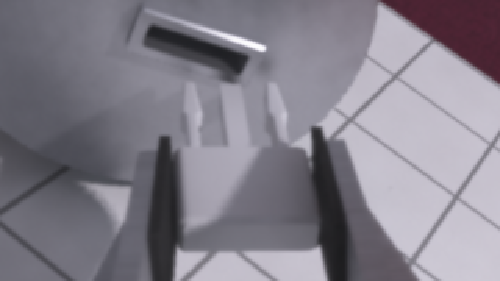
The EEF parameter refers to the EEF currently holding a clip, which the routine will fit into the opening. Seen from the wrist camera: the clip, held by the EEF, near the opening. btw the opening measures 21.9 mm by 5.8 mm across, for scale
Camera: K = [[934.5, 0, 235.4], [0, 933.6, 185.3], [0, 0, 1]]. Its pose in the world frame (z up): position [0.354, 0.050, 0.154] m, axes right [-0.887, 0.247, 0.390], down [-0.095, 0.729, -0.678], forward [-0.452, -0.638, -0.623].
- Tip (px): (229, 93)
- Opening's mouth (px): (196, 50)
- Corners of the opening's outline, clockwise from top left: (150, 23), (251, 55), (240, 76), (140, 45)
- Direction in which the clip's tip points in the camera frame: [-0.09, -0.64, 0.76]
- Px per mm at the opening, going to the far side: 4.0
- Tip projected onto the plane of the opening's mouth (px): (228, 87)
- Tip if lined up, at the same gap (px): (196, 56)
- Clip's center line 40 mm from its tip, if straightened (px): (238, 232)

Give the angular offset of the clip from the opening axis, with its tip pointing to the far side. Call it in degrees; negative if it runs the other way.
+4

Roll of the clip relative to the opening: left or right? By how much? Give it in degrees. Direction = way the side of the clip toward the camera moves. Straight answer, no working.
Left, 19°

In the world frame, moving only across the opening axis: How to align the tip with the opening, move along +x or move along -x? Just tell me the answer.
+x

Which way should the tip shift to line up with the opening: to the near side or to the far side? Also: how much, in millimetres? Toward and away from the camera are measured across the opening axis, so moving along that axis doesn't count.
Near side, 9.7 mm

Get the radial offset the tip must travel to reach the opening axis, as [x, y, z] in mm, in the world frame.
[9.6, -2.1, 6.3]

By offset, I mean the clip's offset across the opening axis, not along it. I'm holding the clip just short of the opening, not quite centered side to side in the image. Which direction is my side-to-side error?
Rightward.

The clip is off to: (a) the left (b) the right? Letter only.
b

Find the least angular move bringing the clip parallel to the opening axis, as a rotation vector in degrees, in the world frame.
[-4, 1, -1]

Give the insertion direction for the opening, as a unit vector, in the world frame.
[-0.22, -0.98, 0.00]

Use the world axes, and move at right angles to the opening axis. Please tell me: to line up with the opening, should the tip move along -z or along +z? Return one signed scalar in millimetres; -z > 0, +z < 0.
-6.3

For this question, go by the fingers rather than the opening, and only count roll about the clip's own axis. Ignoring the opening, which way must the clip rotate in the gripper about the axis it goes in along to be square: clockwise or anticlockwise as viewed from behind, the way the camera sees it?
anticlockwise

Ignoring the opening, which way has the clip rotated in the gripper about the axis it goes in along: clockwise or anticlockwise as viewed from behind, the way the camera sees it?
clockwise
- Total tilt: 5°
